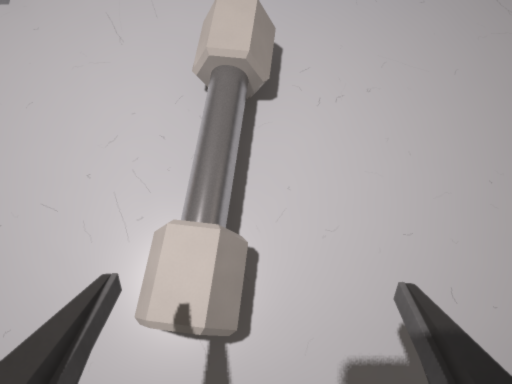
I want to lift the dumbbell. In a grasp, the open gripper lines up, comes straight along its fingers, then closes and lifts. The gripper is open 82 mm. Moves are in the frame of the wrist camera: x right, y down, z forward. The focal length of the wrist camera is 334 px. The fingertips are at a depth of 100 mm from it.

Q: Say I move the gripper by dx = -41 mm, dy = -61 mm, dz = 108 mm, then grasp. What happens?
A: It's held firmly, and lifts cleanly.

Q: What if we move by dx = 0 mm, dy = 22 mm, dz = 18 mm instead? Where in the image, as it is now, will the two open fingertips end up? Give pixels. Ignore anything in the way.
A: (141, 330) and (373, 337)

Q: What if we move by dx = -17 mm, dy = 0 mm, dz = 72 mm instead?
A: (143, 243) and (302, 248)

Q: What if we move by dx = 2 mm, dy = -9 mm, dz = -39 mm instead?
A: (44, 286) and (494, 300)

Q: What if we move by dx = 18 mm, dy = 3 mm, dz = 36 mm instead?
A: (200, 265) and (401, 271)

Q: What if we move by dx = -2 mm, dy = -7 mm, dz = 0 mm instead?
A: (112, 257) and (387, 265)

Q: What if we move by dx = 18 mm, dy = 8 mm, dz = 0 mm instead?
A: (180, 306) and (455, 315)

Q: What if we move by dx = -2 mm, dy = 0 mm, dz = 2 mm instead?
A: (118, 279) and (386, 287)

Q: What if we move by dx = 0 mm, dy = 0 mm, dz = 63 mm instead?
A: (173, 246) and (341, 251)
